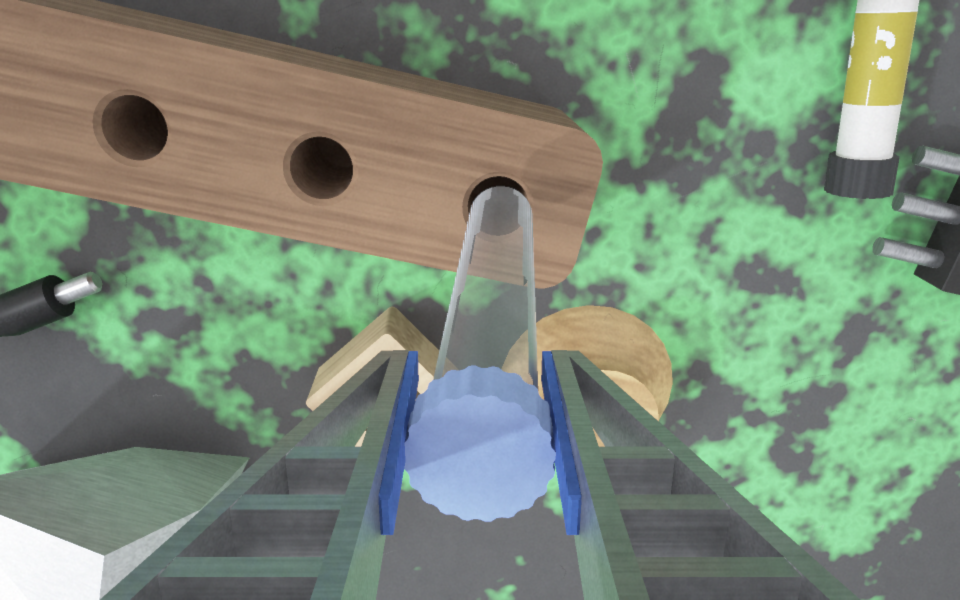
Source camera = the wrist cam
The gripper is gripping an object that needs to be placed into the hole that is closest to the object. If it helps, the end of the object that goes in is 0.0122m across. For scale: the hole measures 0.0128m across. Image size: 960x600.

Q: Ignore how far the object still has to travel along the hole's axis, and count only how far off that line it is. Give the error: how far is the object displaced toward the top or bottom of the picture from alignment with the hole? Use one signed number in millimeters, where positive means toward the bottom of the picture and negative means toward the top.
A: -0.9 mm
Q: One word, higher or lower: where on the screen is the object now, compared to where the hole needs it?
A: higher
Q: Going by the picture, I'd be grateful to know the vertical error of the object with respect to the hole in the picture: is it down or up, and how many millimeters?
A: Up, 0.9 mm
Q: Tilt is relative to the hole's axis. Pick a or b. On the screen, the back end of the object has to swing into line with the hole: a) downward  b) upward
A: b
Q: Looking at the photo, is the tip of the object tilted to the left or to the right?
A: To the right.
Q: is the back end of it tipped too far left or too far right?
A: left
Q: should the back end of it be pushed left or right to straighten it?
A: right
